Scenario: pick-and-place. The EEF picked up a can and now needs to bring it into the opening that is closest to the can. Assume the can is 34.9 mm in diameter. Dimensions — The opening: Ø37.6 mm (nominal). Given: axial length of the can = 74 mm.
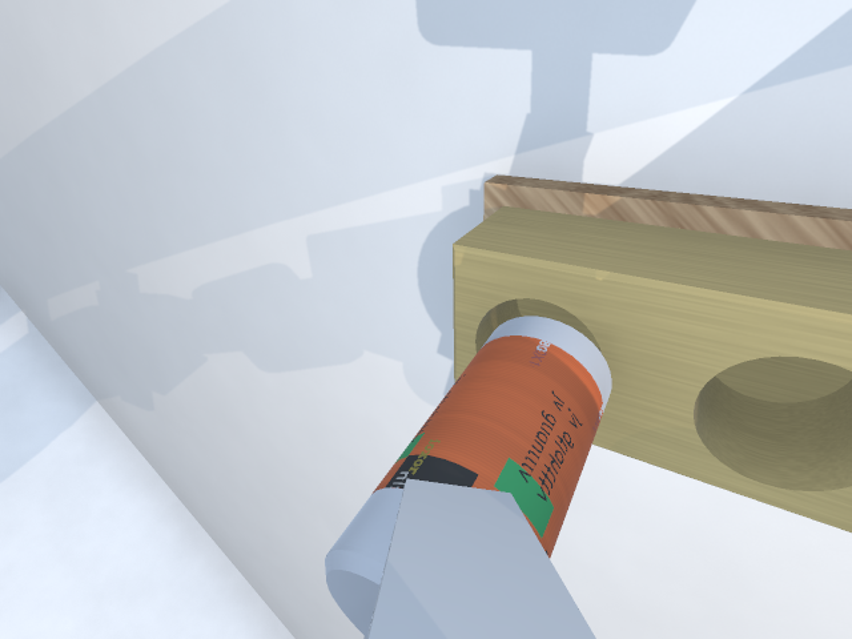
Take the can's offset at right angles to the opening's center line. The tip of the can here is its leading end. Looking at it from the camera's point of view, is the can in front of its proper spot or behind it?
front
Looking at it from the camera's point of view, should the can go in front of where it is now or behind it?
behind
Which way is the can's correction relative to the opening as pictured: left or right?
Left
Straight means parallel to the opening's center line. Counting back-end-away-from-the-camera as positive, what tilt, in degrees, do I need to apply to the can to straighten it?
-5 degrees
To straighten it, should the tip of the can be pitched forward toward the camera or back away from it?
The tip should be pitched back away from the camera.
